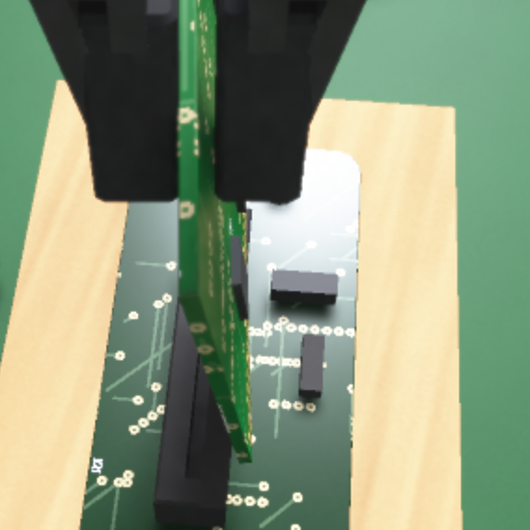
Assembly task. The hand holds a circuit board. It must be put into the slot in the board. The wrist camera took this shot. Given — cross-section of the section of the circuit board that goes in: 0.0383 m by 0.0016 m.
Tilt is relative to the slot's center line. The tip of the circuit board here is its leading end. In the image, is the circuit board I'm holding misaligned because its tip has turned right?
Yes
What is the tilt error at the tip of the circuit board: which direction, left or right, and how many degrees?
Right, 9.5°
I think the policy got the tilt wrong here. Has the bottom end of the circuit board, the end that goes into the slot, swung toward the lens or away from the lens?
away
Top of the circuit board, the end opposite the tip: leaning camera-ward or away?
Camera-ward
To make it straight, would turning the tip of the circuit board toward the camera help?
Yes
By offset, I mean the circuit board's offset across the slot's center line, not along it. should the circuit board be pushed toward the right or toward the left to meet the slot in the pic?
toward the left
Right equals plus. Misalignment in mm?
4.5 mm
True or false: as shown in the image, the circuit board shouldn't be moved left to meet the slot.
False
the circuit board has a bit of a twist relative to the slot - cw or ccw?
ccw
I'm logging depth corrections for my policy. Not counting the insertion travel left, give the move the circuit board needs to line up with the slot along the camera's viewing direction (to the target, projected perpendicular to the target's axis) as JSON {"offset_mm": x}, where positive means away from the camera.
{"offset_mm": -0.8}
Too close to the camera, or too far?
Too far.
